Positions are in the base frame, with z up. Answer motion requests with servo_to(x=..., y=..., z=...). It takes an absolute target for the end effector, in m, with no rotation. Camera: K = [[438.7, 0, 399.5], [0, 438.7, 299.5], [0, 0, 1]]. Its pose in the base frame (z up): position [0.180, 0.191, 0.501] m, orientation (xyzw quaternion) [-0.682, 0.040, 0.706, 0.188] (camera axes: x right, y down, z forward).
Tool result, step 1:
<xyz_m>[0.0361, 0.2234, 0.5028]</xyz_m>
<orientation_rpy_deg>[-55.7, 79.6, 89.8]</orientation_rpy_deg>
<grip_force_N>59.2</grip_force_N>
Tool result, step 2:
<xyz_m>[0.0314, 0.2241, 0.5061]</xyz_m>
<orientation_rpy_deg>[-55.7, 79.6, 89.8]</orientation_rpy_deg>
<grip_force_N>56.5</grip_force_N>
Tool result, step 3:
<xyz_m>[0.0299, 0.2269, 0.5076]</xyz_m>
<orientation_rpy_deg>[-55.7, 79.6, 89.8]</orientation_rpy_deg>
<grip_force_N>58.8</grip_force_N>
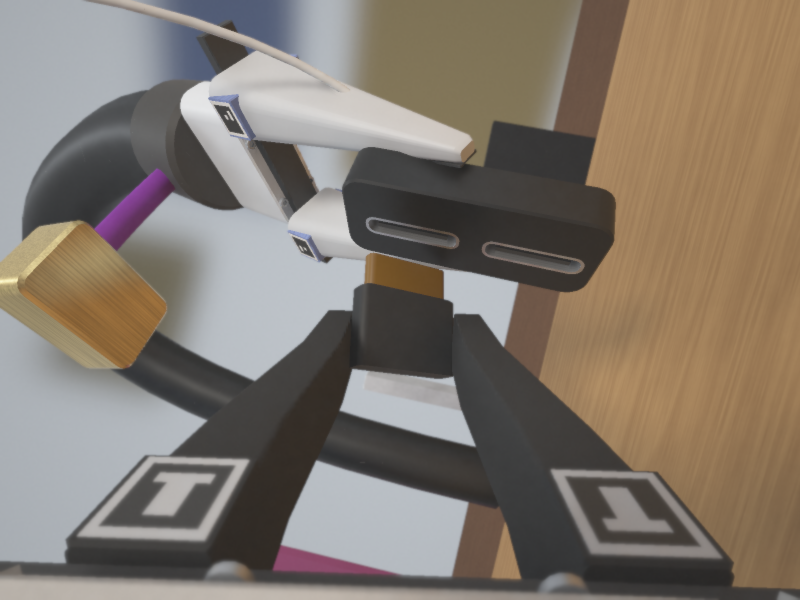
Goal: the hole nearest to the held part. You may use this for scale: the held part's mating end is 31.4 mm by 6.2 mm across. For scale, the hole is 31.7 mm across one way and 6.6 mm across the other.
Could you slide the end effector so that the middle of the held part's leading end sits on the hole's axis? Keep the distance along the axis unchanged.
servo_to(x=0.0386, y=0.2286, z=0.5081)
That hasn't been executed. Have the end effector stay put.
servo_to(x=0.0299, y=0.2269, z=0.5076)
